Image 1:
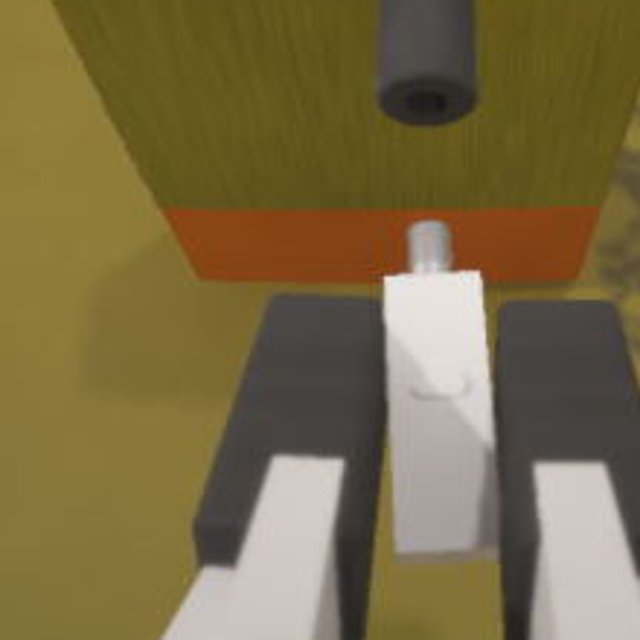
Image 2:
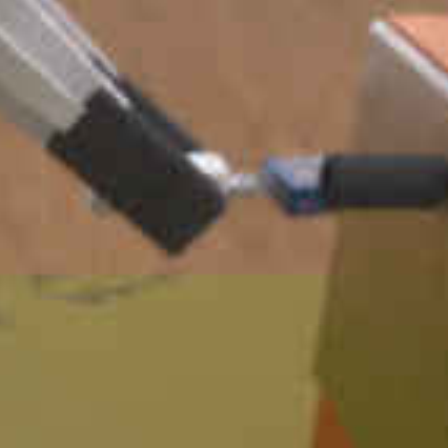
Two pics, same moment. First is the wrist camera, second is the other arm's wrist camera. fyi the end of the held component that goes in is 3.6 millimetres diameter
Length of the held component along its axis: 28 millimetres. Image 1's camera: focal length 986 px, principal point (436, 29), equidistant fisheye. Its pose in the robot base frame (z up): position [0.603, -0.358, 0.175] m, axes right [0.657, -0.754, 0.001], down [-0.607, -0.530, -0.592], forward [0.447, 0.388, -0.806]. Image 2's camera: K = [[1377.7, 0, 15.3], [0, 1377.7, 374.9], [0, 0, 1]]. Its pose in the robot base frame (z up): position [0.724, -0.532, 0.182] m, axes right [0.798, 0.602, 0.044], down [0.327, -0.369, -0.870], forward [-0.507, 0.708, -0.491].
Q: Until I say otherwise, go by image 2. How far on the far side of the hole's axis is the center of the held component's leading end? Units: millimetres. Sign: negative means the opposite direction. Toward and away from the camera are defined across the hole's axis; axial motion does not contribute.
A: 0

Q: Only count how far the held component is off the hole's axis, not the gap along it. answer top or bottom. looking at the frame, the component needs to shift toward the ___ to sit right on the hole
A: top

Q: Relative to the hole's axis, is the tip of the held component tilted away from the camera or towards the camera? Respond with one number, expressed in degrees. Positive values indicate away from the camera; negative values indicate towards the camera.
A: 3
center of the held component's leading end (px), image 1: (428, 230)
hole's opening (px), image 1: (427, 103)
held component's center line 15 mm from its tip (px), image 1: (438, 397)
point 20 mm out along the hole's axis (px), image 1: (429, 311)
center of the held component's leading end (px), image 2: (253, 187)
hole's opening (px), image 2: (326, 181)
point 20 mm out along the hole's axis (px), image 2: (208, 180)
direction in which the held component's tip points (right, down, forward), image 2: [0.99, 0.01, 0.15]
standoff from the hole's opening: 12 mm
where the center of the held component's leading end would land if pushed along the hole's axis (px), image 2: (324, 187)
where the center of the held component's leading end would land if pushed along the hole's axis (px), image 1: (427, 110)
